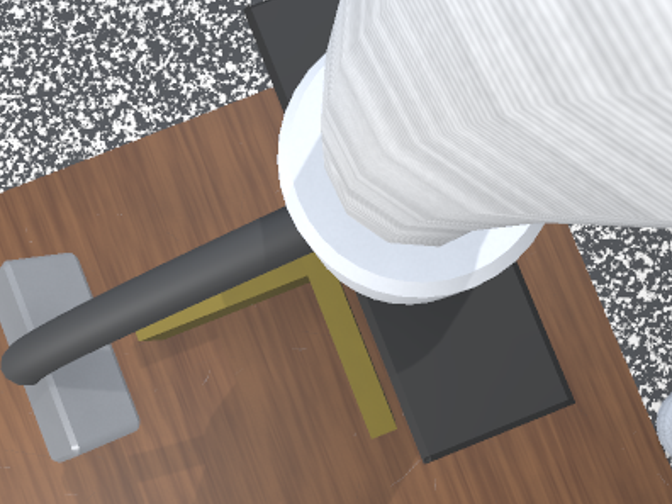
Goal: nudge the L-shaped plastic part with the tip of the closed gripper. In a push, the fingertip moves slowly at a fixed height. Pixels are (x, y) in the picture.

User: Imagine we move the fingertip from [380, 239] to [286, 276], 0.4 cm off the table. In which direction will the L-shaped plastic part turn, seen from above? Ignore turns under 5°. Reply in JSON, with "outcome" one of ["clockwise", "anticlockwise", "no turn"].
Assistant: {"outcome": "anticlockwise"}
